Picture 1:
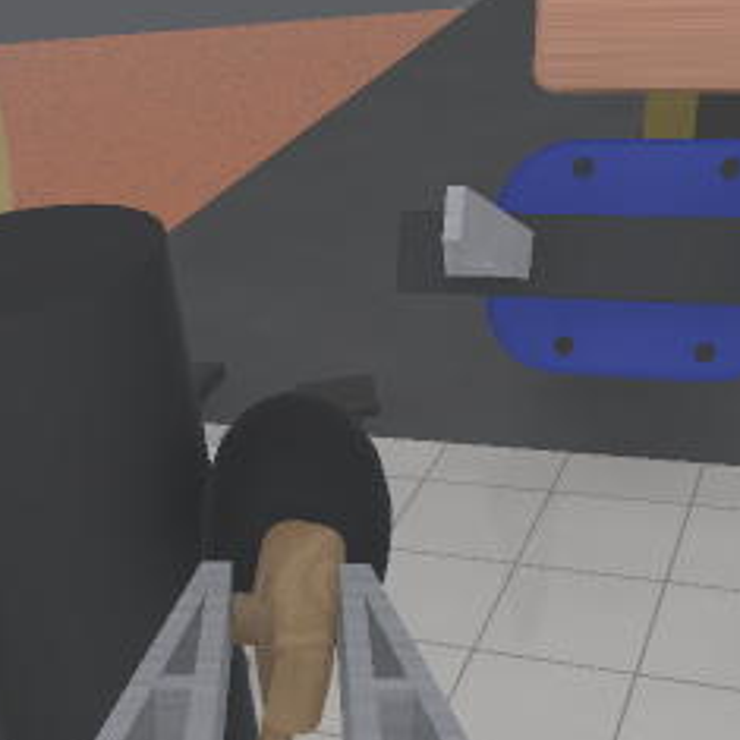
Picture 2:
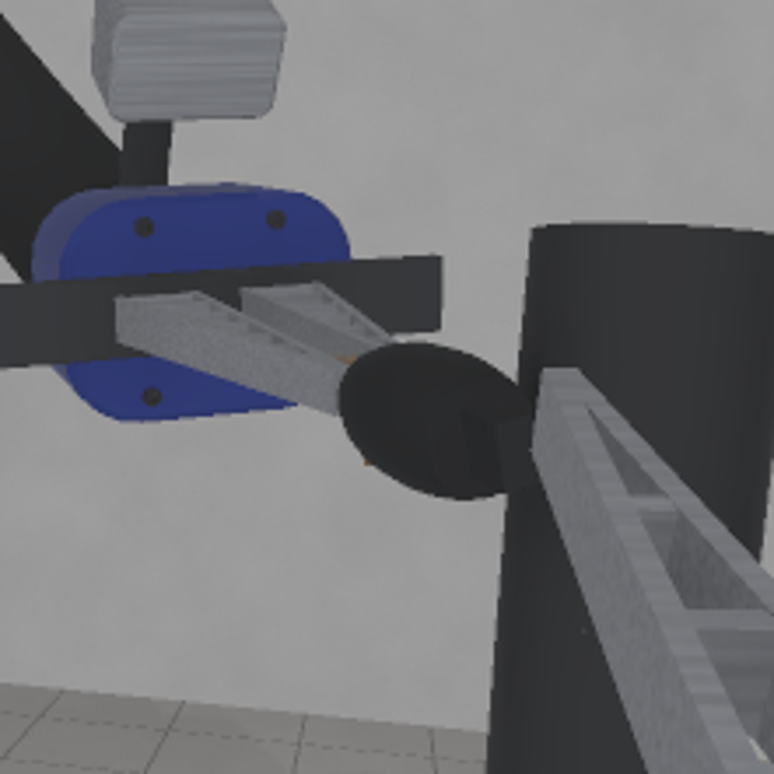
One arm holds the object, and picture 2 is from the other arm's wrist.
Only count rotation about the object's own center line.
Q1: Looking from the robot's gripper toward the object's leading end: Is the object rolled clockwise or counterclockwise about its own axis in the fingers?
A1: Clockwise
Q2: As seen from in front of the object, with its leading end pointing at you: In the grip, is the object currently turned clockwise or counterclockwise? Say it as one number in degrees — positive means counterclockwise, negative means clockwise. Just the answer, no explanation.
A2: +10
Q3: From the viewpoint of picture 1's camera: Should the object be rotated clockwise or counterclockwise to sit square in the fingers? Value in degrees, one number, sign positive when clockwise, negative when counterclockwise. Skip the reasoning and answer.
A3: -10
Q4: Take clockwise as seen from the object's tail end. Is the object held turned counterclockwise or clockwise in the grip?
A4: Clockwise
